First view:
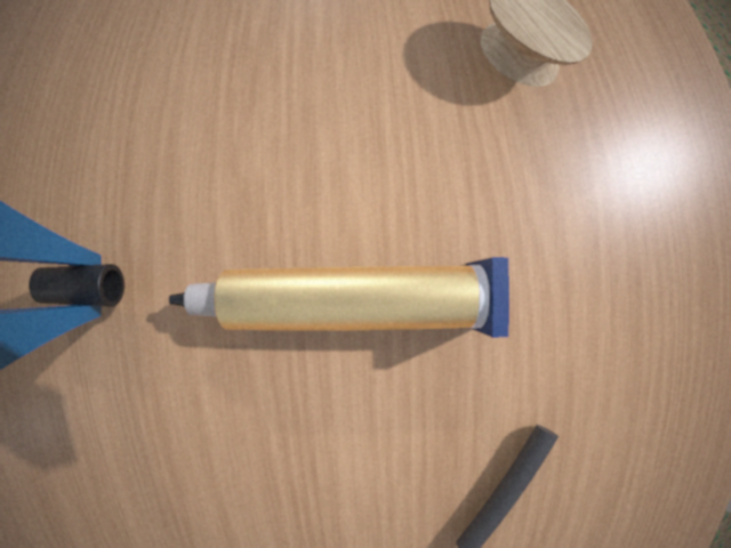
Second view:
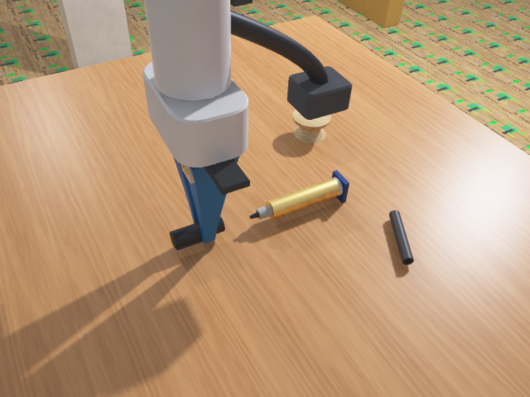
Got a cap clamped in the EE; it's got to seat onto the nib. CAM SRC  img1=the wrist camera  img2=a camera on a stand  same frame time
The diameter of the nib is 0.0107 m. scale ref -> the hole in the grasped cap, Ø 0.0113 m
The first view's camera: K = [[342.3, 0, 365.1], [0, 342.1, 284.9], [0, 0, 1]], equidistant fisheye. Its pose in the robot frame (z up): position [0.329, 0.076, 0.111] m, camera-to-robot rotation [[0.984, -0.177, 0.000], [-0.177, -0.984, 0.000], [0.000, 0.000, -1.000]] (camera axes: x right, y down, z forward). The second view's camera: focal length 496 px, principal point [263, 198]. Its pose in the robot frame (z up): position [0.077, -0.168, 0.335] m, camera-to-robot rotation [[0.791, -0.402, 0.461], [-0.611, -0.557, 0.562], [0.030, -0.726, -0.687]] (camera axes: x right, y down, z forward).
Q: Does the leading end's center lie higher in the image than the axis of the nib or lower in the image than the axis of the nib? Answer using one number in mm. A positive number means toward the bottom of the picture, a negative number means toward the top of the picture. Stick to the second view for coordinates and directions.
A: -3.7
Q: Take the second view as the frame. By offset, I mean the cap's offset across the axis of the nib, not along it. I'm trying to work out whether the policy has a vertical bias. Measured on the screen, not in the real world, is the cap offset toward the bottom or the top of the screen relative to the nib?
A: Top
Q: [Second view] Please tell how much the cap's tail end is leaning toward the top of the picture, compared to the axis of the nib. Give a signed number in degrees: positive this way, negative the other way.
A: 1
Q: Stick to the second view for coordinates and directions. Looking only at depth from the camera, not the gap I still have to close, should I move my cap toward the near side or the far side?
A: Toward the near side.
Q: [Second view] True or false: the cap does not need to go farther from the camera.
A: True
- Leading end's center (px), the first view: [112, 285]
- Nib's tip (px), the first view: [170, 299]
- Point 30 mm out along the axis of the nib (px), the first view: [105, 299]
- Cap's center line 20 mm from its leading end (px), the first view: [77, 285]
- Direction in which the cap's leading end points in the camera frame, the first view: [1.00, 0.00, 0.00]
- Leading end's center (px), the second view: [221, 223]
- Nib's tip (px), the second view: [250, 217]
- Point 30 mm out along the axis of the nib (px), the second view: [220, 228]
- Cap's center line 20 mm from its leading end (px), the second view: [200, 230]
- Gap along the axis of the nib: 26.2 mm
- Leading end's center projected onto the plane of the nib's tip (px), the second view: [247, 213]
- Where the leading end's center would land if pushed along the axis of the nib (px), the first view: [170, 284]
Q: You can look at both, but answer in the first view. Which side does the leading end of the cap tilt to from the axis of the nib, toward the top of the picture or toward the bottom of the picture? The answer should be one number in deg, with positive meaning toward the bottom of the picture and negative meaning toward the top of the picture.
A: 1
